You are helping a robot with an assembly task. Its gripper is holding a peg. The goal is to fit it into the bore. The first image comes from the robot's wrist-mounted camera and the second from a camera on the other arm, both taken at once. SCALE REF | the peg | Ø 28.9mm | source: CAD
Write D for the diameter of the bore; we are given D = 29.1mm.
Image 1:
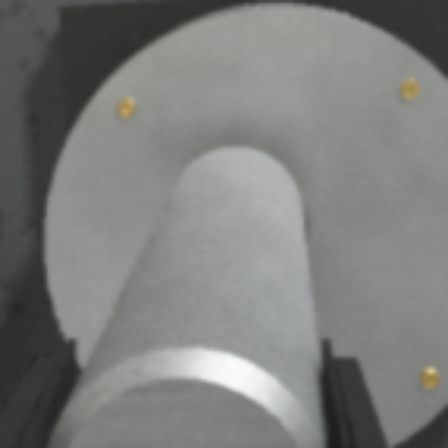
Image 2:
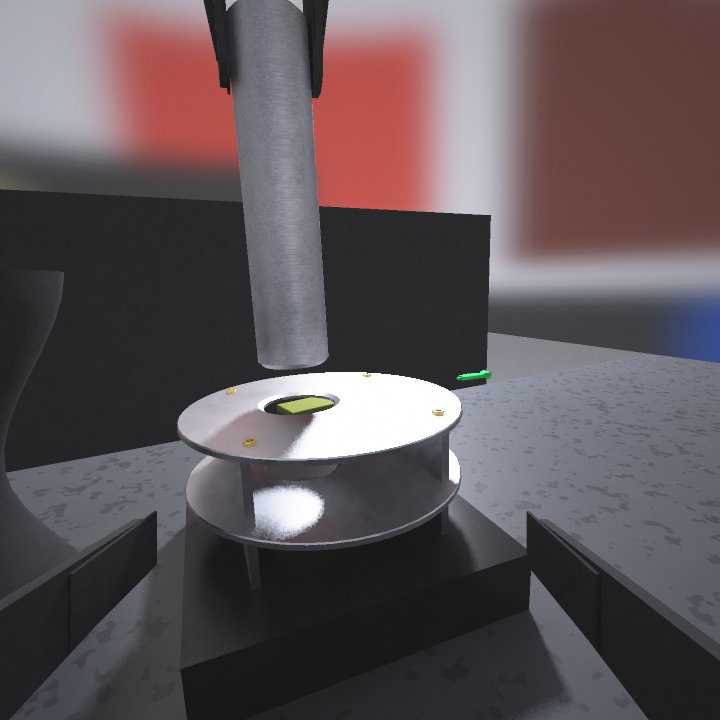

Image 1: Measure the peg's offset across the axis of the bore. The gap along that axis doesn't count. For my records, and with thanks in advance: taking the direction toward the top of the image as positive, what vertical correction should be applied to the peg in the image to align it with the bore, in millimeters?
-7.0 mm

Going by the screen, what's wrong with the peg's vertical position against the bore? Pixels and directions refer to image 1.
It's high

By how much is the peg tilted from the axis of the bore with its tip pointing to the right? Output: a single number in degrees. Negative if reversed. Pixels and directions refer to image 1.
1

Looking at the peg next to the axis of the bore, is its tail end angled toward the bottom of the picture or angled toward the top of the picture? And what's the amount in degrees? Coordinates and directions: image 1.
0°
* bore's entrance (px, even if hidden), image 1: [238, 226]
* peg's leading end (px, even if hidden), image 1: [236, 211]
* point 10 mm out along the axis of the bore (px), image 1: [237, 237]
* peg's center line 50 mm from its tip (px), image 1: [224, 276]
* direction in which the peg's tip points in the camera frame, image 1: [0.03, 0.02, 1.00]
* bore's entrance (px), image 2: [299, 402]
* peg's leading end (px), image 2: [294, 363]
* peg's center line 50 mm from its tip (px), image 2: [284, 238]
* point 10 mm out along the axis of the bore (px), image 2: [298, 378]
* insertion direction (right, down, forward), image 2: [0.03, 0.98, 0.19]
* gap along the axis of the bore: 0.0149 m
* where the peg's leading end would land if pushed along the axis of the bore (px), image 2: [296, 397]
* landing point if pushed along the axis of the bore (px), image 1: [237, 196]

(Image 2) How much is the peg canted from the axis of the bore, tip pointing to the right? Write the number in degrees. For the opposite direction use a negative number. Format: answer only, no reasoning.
1

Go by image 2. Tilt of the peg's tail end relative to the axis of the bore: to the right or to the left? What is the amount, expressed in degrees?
left, 1°

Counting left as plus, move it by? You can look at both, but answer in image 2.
-1.2 mm

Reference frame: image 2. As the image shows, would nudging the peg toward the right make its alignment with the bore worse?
No
